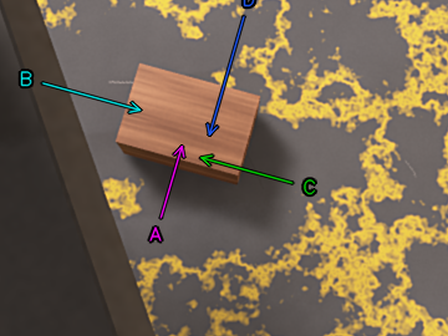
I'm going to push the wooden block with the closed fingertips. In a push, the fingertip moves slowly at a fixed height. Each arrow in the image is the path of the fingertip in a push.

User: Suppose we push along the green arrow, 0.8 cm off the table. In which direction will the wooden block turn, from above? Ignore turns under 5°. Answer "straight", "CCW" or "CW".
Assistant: CW
